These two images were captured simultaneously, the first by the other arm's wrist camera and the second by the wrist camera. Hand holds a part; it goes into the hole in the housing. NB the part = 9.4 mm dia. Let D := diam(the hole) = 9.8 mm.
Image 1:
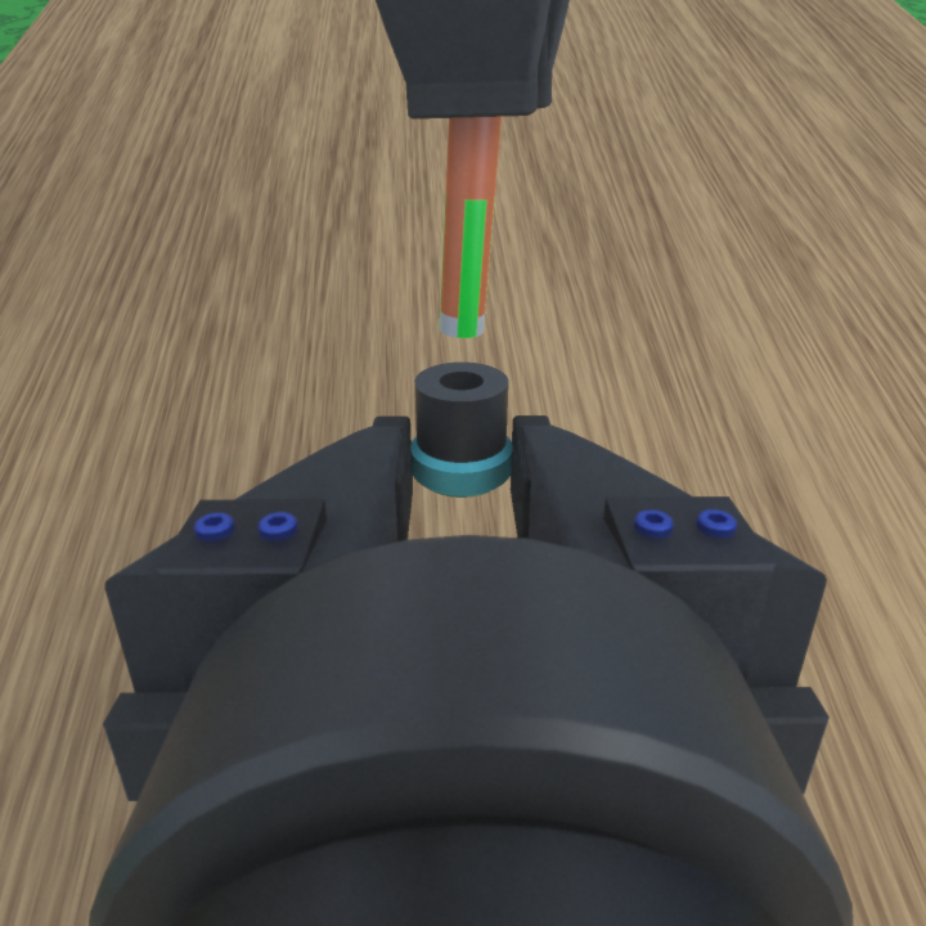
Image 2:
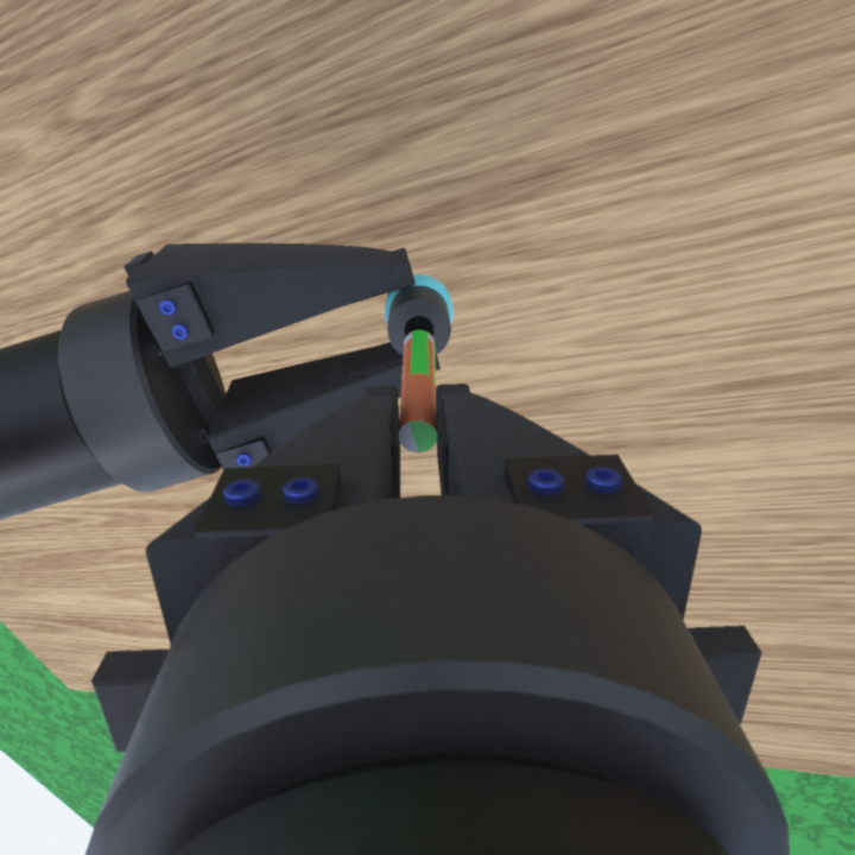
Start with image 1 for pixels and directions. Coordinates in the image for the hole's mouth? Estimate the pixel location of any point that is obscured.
(461, 380)

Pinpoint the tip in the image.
(461, 329)

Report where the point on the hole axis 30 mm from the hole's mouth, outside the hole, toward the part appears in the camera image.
(461, 240)

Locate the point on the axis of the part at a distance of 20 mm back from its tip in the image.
(467, 232)

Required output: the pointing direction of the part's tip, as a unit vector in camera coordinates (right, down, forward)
[-0.06, 0.83, 0.55]

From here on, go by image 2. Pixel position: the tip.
(419, 344)

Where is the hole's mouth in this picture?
(419, 330)

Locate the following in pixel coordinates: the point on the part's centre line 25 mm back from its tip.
(418, 384)

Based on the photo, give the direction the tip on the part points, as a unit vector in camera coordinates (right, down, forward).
[0.00, -0.55, 0.83]

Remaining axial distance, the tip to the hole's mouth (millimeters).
11.8 mm

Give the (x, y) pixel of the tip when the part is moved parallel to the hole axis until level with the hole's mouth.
(419, 330)

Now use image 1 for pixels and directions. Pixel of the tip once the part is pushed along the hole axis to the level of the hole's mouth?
(461, 380)

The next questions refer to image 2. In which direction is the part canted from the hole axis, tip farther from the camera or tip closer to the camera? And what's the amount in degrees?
4.0 degrees closer

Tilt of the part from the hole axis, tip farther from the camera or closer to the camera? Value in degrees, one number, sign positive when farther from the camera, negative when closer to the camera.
-4.0

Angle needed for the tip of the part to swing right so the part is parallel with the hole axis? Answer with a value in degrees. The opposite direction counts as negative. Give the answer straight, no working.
-1.2

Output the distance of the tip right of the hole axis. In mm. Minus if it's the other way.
0.0

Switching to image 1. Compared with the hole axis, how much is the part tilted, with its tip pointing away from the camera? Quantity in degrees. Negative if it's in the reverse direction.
2.1

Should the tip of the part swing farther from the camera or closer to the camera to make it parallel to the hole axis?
Closer
